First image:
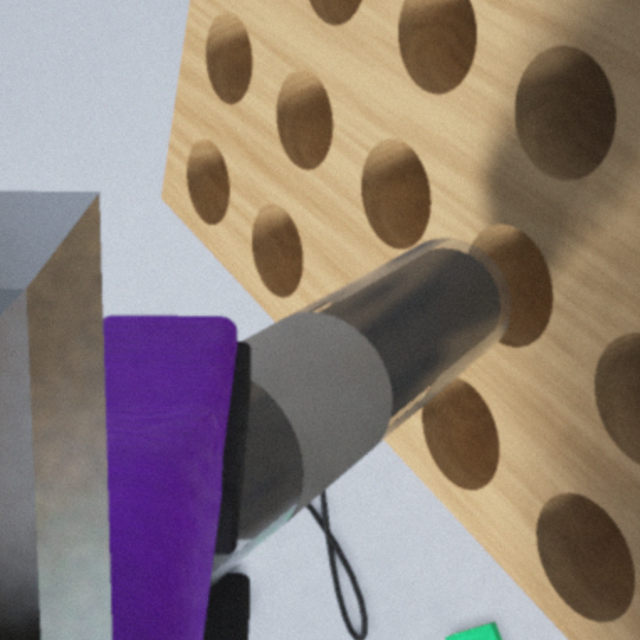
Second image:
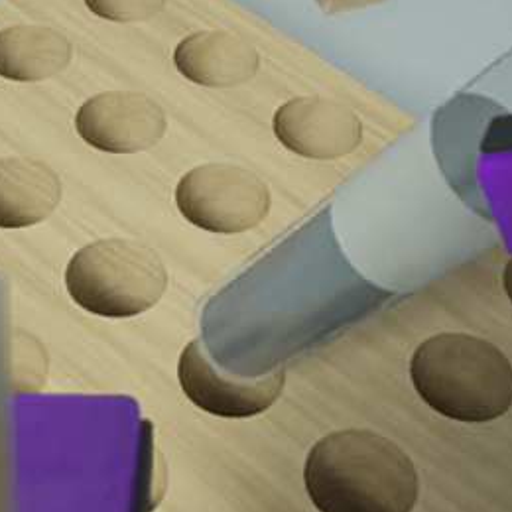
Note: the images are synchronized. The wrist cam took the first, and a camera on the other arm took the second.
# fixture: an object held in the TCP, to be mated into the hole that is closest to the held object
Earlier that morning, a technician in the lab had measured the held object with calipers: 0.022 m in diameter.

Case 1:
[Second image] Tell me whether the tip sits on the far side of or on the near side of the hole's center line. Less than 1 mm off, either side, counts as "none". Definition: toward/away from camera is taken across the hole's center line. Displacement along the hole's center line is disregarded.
none

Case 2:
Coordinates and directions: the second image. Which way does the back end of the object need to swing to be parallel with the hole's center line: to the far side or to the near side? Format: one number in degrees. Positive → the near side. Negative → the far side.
-8

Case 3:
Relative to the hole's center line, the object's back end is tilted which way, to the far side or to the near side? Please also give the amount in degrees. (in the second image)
8 degrees to the near side

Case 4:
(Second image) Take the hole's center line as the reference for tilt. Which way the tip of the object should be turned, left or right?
It should be turned to the right.

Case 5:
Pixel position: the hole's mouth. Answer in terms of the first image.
[506, 286]

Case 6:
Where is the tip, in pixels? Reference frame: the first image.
[452, 297]

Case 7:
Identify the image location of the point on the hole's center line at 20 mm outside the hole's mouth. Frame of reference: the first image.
[422, 304]

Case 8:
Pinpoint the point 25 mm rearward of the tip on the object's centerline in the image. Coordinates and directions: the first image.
[393, 338]

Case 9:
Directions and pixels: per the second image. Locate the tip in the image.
[237, 335]

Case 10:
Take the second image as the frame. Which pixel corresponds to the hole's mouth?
[231, 371]

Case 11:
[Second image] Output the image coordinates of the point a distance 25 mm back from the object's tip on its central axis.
[305, 288]

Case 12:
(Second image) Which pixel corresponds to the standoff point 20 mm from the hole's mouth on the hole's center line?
[240, 314]

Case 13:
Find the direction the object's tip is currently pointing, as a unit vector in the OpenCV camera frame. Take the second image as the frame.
[-0.45, 0.37, 0.81]

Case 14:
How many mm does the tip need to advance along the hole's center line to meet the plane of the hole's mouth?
13.0 mm

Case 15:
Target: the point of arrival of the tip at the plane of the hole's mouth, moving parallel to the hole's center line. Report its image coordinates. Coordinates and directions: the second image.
[231, 371]

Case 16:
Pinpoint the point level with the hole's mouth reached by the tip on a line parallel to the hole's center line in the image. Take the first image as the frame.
[506, 286]

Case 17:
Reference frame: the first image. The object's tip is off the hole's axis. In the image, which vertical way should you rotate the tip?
Down

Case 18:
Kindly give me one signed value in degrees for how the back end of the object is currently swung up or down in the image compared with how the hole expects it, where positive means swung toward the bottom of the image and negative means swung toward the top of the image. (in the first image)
+10°
